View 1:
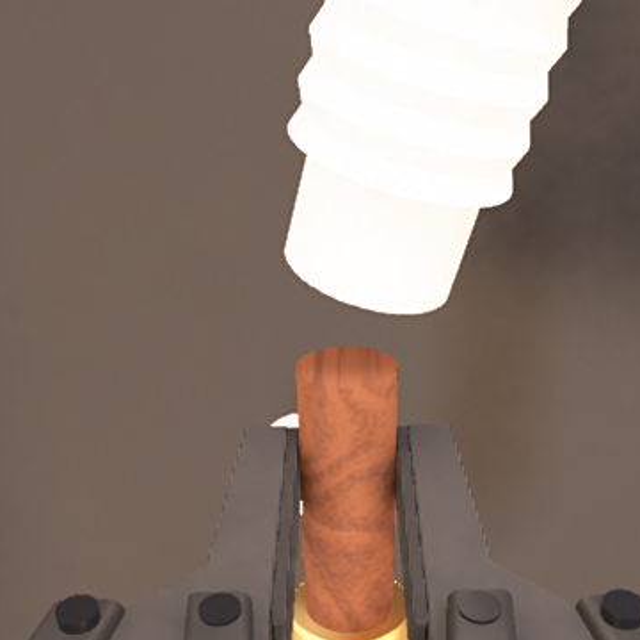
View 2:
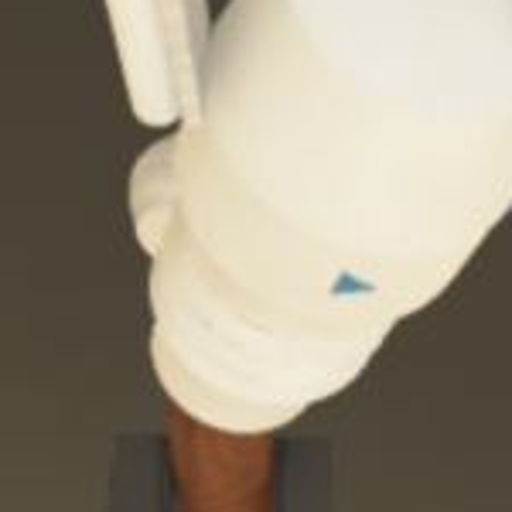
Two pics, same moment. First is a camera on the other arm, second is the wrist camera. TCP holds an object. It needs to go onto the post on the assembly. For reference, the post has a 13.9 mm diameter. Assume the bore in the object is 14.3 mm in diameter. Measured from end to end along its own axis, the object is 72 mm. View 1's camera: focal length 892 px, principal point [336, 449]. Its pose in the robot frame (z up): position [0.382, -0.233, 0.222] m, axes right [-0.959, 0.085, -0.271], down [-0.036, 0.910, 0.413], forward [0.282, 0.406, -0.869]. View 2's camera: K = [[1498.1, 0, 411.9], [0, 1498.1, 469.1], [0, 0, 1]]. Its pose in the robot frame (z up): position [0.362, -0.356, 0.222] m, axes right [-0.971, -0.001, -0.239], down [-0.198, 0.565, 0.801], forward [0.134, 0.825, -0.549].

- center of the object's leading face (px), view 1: [366, 271]
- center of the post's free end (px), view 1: [346, 365]
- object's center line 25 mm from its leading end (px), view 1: [425, 73]
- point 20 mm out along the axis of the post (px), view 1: [345, 218]
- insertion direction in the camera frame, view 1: [0.02, 0.88, 0.48]
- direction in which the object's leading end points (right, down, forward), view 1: [-0.25, 0.78, 0.57]
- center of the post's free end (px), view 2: [219, 410]
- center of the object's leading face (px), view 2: [237, 353]
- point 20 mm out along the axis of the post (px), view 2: [213, 324]
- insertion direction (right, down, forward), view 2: [-0.07, 0.50, 0.86]
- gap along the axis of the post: 12.9 mm
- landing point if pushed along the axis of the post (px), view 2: [240, 408]
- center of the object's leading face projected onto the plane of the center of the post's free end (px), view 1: [366, 363]
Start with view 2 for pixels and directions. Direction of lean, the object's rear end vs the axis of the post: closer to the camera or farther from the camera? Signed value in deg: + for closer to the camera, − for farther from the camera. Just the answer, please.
9
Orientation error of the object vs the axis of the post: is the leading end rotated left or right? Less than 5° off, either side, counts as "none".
left
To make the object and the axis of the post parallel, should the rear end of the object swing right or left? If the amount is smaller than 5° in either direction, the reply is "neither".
left
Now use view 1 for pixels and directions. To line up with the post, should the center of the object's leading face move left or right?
left
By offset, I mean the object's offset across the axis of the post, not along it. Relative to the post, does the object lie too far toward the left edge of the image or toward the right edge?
It lies too far toward the right edge.
